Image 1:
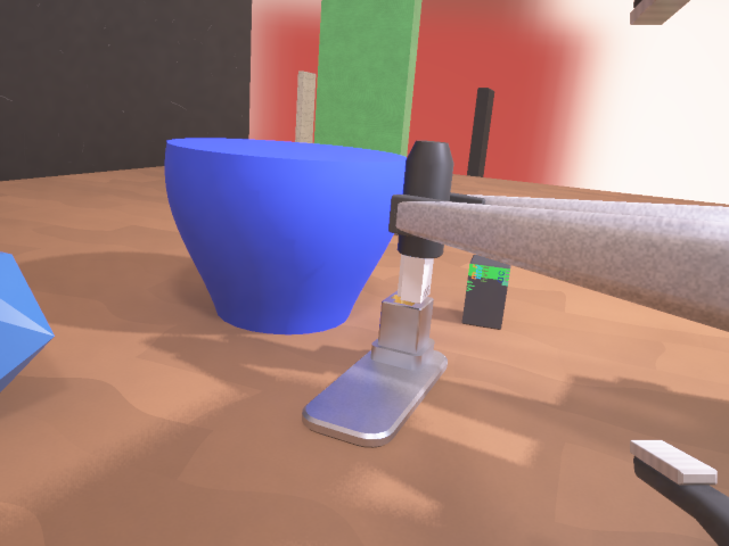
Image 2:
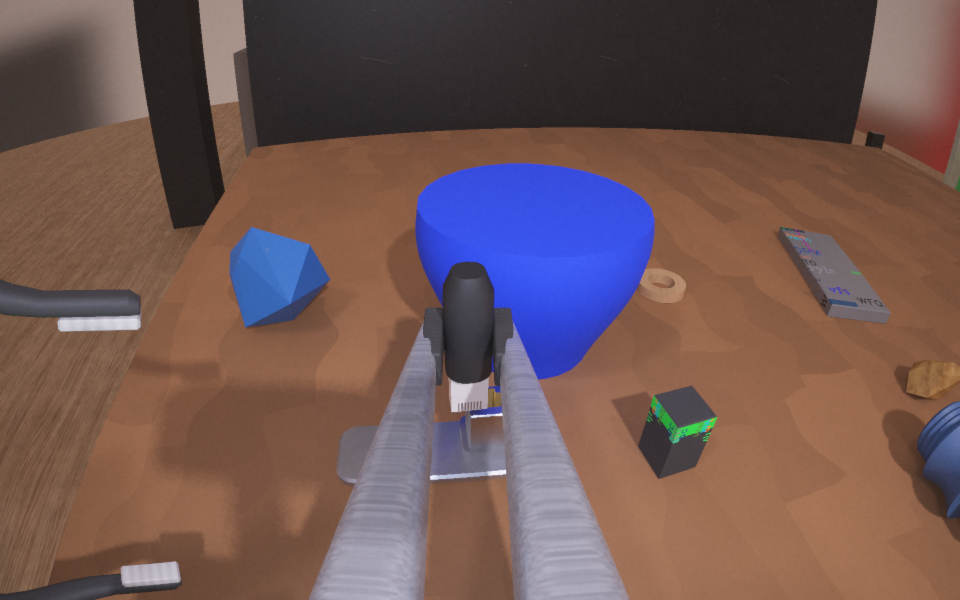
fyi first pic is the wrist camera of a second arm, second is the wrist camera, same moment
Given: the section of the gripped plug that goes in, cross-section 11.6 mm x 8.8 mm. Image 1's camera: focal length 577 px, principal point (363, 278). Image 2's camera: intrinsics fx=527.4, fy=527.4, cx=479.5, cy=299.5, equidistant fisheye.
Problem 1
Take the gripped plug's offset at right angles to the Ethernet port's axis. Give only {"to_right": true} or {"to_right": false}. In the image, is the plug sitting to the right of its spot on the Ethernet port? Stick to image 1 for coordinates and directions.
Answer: {"to_right": true}
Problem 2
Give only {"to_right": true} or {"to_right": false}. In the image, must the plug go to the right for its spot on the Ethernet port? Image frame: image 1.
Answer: {"to_right": false}
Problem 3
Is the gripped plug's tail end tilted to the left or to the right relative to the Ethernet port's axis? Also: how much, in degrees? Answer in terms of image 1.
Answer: 0°
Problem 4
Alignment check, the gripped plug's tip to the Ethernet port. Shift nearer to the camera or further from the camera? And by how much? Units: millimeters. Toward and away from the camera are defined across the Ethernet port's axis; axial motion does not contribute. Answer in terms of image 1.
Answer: further, 8.6 mm
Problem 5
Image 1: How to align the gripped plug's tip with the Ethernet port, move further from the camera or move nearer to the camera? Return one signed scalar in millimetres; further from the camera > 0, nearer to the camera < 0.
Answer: 8.6
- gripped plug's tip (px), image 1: (415, 297)
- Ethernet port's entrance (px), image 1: (408, 299)
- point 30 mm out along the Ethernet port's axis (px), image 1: (417, 213)
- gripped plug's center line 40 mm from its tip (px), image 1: (428, 174)
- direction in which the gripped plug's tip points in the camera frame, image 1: [-0.08, 0.96, 0.28]
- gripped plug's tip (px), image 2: (468, 403)
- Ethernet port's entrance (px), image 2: (488, 400)
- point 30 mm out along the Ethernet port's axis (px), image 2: (491, 328)
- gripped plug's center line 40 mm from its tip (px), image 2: (468, 301)
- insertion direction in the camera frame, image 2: [-0.01, 0.84, 0.55]
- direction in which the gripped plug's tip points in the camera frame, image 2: [-0.01, 0.84, 0.55]
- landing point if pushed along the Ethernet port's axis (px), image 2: (468, 411)
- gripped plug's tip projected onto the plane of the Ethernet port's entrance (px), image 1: (414, 307)
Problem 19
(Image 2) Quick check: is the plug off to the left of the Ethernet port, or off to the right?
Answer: It's off to the left.
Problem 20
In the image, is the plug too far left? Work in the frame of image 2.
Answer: Yes
